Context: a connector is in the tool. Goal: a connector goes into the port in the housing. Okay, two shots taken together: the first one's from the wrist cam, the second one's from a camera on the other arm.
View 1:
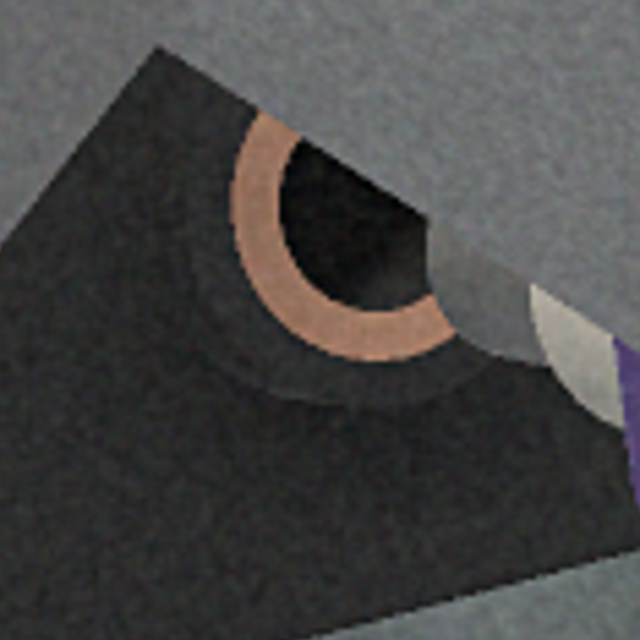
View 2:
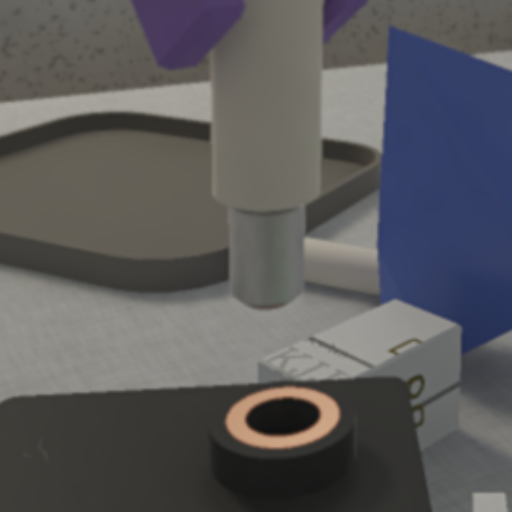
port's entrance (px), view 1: [376, 206]
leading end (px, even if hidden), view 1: [508, 247]
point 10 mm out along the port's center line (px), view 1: [470, 209]
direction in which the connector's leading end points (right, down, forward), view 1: [-0.52, -0.16, 0.84]
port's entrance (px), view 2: [283, 416]
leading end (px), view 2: [267, 297]
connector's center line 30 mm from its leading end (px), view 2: [266, 60]
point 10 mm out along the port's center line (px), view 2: [282, 343]
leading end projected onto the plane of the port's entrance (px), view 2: [269, 422]
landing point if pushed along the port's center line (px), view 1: [347, 238]
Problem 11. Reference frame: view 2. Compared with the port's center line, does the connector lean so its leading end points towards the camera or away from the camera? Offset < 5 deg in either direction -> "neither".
neither
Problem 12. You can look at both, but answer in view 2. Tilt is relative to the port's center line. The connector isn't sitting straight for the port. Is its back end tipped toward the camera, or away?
Toward
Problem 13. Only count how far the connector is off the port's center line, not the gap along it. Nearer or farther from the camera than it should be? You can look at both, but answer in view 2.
nearer
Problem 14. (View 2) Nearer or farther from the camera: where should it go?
farther
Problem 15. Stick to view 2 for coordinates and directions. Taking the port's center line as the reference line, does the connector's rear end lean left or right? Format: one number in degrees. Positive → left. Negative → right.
-1
